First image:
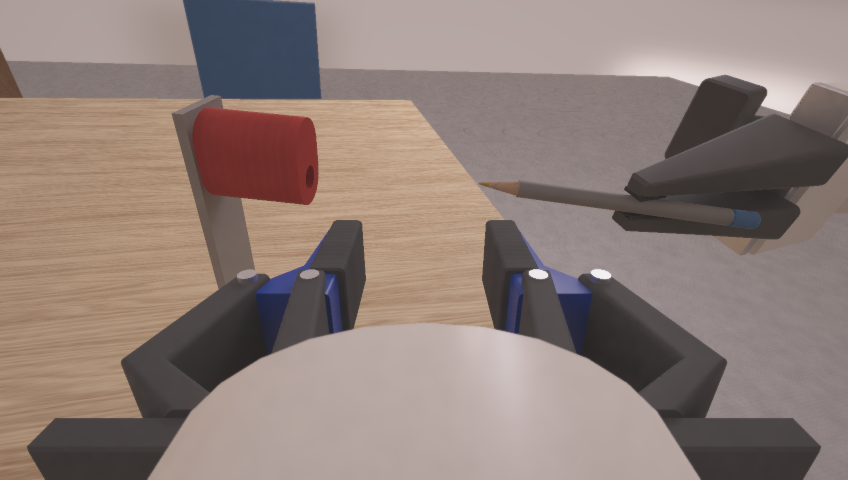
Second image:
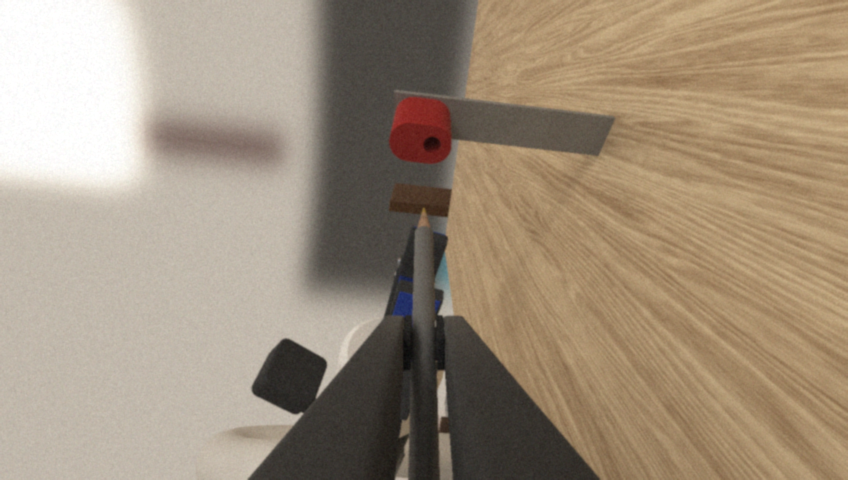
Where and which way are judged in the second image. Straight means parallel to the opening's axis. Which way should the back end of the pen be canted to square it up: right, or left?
It should be canted left.

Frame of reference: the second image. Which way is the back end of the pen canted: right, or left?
It's canted right.

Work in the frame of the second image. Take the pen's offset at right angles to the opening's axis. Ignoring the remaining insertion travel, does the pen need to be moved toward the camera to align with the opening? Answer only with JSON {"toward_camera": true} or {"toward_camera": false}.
{"toward_camera": false}

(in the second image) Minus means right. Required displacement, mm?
-2.5 mm

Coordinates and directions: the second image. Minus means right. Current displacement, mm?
2.5 mm

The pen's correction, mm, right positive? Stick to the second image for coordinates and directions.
2.5 mm
